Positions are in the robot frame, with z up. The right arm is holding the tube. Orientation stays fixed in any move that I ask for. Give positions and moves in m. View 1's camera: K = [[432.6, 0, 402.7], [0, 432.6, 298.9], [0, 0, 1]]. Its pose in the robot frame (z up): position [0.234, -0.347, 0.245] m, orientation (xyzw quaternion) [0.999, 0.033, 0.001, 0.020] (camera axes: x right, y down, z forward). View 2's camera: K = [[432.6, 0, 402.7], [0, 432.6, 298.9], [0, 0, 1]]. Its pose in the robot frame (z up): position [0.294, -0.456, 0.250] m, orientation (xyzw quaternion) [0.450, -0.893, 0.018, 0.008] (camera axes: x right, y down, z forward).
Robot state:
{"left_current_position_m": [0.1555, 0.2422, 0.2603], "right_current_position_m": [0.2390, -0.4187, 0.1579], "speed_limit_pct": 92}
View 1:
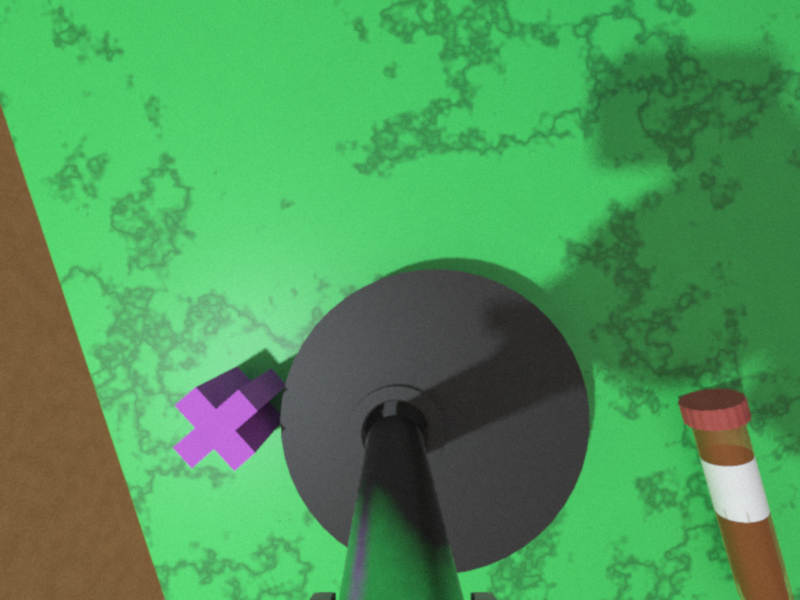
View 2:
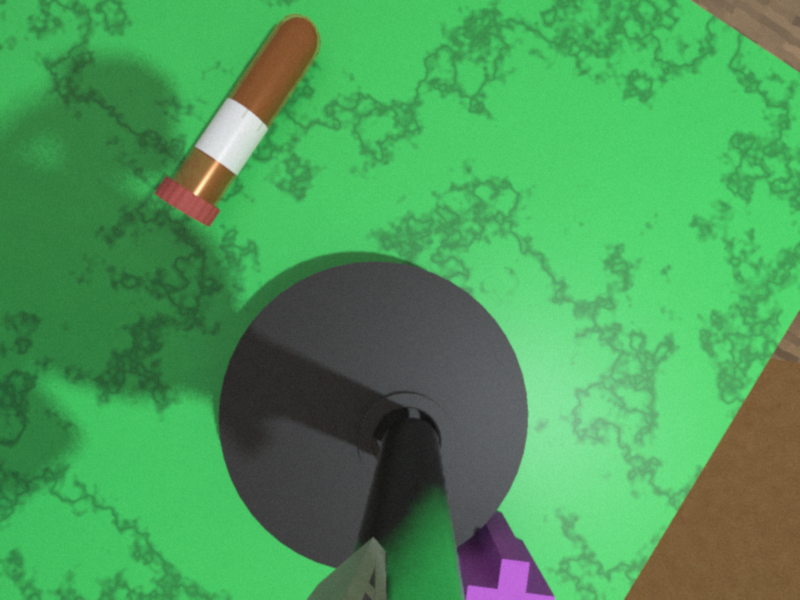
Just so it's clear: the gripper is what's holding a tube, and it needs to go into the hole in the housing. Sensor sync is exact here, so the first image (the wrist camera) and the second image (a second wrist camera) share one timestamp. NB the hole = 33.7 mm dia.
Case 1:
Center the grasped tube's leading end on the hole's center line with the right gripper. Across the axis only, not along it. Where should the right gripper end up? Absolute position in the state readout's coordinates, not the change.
[0.2395, -0.4170, 0.1579]
